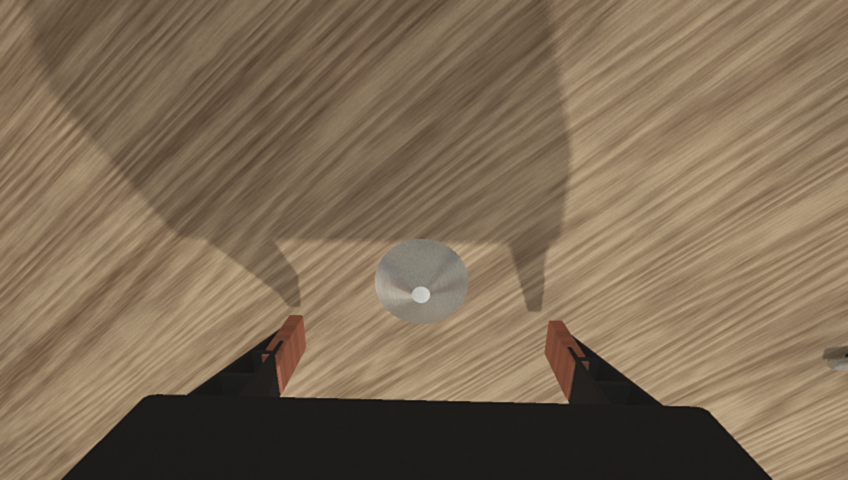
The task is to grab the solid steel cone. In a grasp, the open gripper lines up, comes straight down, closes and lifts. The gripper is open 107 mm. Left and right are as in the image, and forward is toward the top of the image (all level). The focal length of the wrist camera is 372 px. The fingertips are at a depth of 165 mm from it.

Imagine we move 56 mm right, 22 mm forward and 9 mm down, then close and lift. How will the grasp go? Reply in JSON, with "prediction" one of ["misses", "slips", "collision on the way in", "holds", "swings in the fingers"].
{"prediction": "collision on the way in"}

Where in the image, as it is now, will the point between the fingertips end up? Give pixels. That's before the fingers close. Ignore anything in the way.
(552, 280)

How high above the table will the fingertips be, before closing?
8 mm
